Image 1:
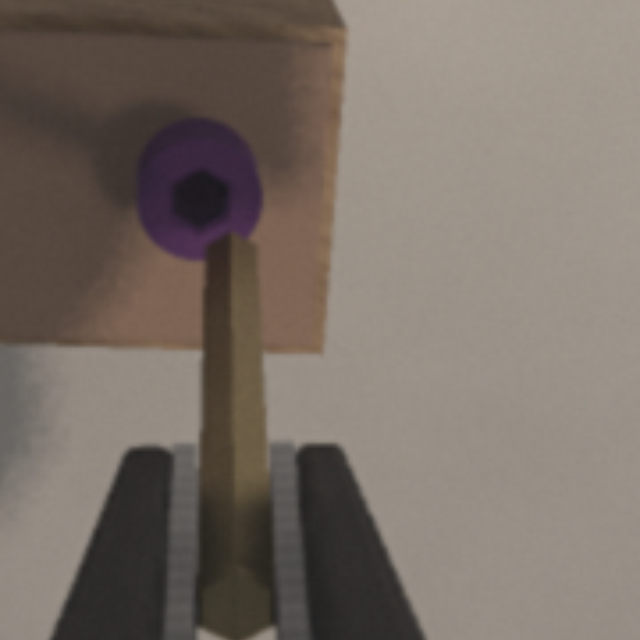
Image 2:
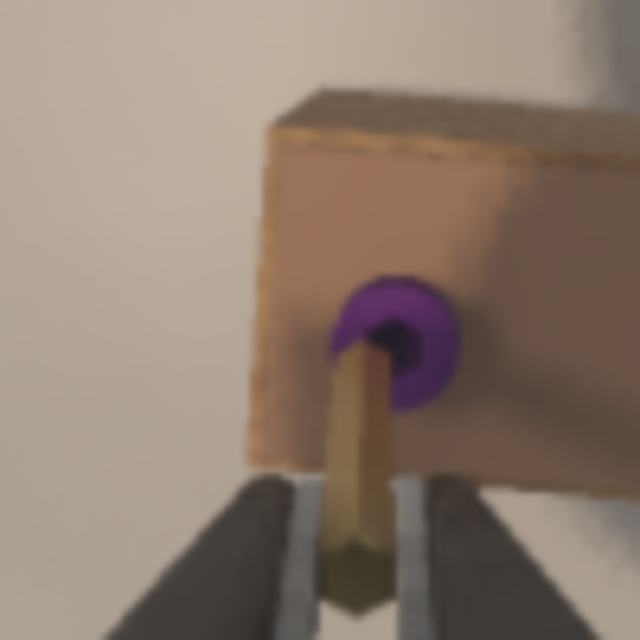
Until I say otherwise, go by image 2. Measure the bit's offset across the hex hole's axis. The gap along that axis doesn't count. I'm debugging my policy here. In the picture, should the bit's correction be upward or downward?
Downward
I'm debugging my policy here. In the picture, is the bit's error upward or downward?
Upward
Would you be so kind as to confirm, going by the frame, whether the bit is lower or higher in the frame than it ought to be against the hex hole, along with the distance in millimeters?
Higher, 1.0 mm
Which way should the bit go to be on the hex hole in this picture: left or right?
right
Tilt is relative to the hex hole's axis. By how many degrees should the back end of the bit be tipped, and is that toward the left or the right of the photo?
3°, toward the left.
